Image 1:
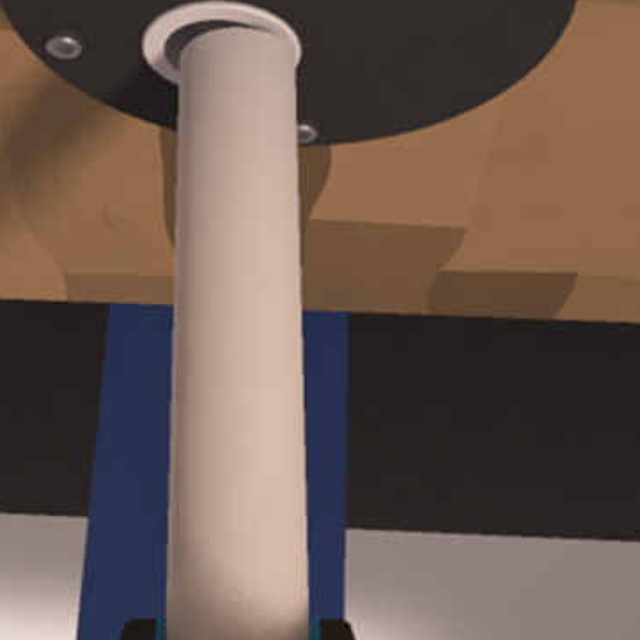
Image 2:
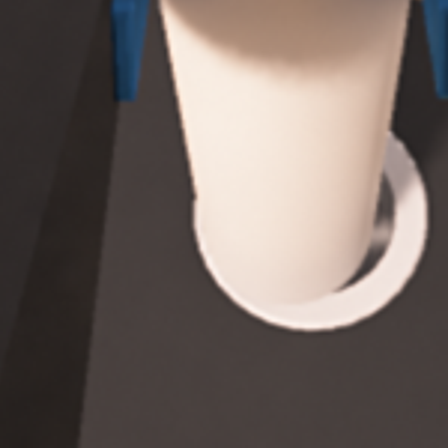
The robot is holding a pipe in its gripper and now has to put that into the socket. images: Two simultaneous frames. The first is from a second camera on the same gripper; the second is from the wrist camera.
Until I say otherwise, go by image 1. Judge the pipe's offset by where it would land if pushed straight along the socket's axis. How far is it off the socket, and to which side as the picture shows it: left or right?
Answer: 3.0 mm to the right

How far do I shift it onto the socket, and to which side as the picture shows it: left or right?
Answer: 3.0 mm to the left

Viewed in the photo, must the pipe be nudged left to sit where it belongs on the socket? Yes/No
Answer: Yes

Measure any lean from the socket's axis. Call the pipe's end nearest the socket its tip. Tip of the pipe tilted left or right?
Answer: Left

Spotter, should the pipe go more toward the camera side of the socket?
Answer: No

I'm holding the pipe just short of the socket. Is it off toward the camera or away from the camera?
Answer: It's off toward the camera.
